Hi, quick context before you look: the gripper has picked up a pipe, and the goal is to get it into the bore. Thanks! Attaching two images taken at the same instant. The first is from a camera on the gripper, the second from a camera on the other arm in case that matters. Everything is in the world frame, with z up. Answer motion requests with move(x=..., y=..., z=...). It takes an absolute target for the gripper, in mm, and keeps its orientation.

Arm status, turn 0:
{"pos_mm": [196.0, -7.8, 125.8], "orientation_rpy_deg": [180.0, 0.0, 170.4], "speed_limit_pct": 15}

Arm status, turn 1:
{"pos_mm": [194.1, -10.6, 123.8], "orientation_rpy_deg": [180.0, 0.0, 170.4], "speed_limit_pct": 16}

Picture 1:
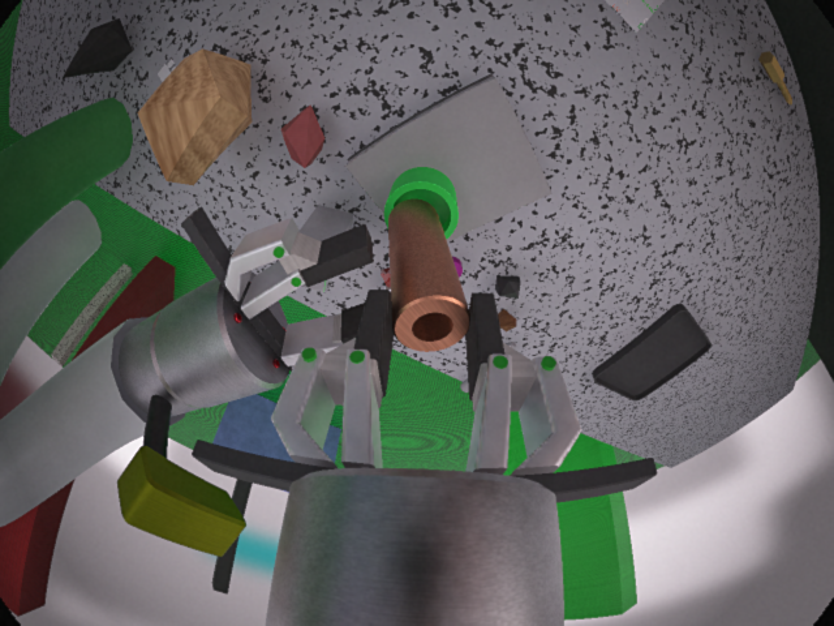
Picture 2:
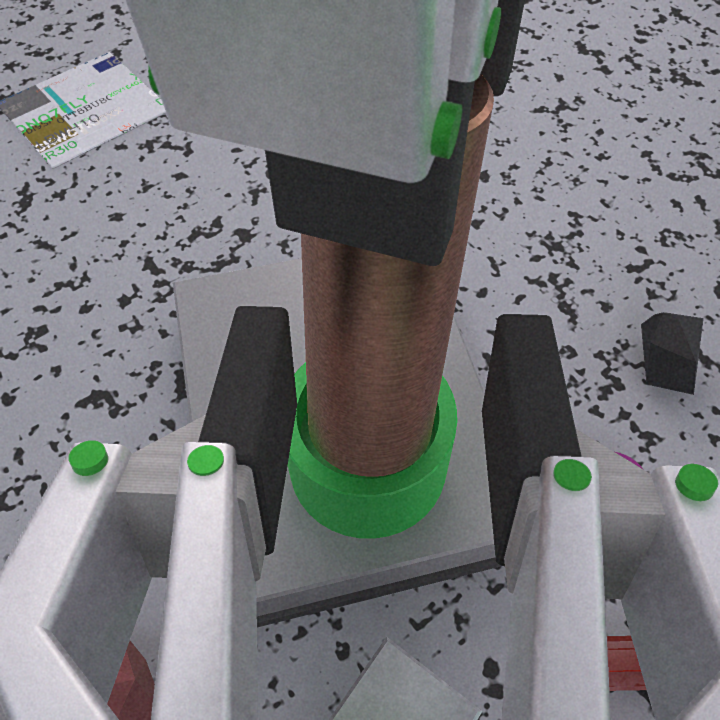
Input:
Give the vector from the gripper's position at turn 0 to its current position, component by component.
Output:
[-1.9, -2.8, -2.0]

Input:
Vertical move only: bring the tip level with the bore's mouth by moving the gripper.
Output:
move(x=194.1, y=-10.6, z=120.7)

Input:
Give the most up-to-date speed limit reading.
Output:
16%
